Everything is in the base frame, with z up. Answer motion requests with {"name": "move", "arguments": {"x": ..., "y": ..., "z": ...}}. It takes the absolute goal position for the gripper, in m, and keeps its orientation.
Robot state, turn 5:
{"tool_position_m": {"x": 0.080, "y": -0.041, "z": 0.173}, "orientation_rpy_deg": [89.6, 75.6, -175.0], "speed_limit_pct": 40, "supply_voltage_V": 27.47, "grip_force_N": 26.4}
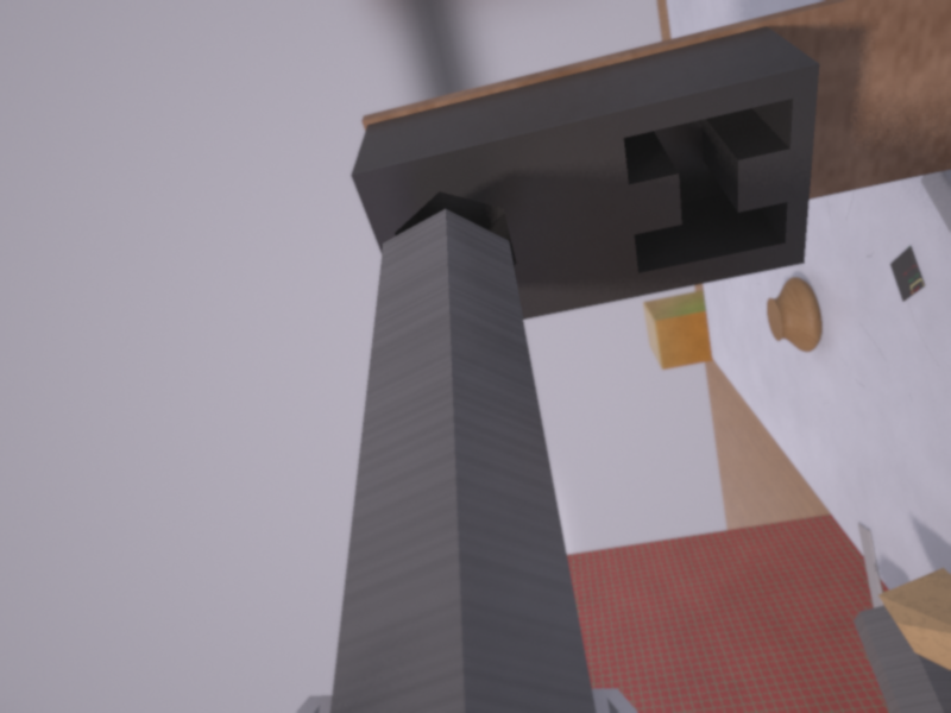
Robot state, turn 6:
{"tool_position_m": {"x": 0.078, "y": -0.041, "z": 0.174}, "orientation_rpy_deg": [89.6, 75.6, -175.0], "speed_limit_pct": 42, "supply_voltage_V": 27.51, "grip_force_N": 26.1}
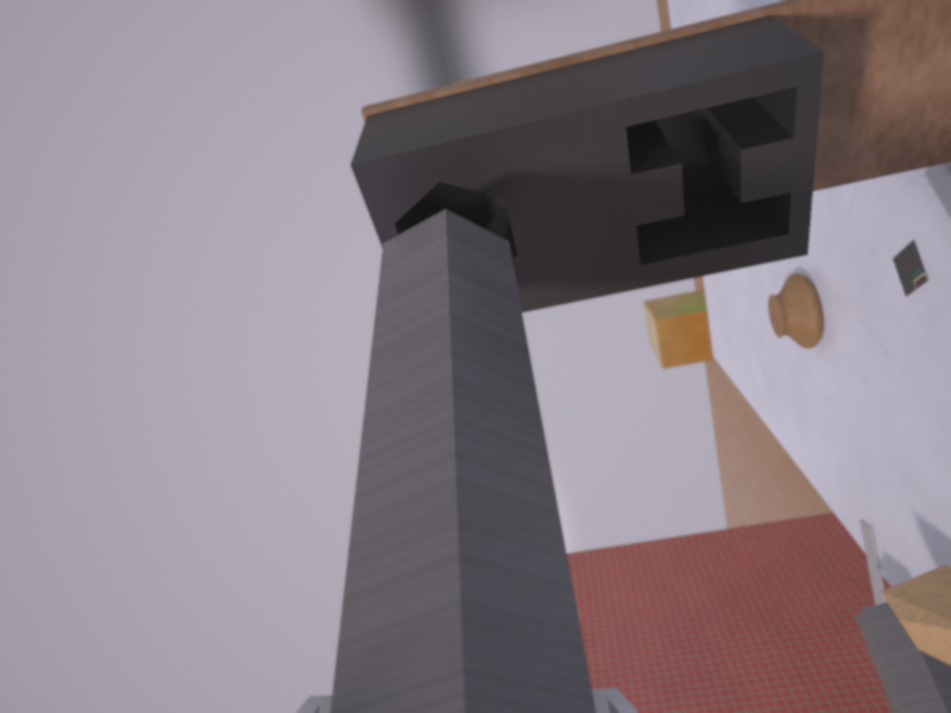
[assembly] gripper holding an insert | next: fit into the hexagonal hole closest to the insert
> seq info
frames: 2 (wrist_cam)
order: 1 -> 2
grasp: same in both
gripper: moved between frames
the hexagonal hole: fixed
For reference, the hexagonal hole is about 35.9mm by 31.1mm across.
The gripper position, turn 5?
{"x": 0.080, "y": -0.041, "z": 0.173}
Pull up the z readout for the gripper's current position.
0.174 m
